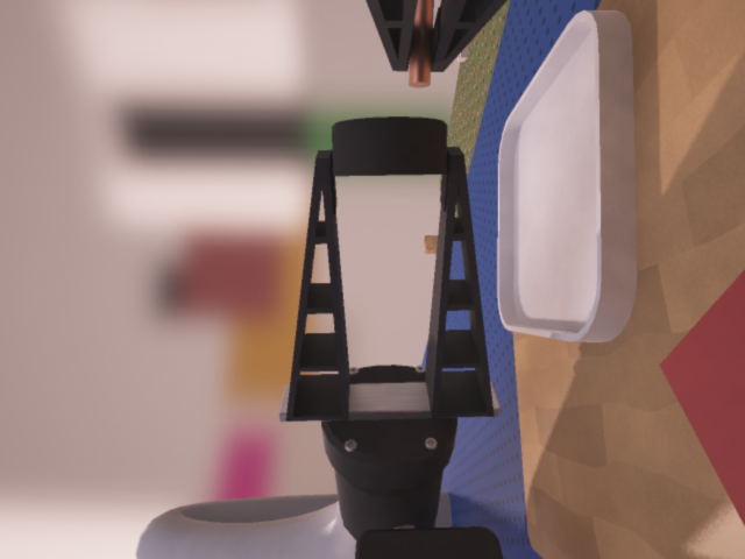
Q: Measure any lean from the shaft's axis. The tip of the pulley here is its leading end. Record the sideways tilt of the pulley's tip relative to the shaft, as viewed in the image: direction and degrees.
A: Left, 2°
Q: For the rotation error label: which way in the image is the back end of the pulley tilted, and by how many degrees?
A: Right, 2°
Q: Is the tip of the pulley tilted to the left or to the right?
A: The tip is tilted to the left.
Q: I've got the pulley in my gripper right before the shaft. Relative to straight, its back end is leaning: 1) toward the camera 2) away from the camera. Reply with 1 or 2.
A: 2
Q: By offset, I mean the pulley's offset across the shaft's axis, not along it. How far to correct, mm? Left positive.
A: -8.7 mm
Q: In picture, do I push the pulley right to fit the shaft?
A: Yes
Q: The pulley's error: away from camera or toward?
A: Toward the camera.
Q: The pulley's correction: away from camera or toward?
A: Away from the camera.
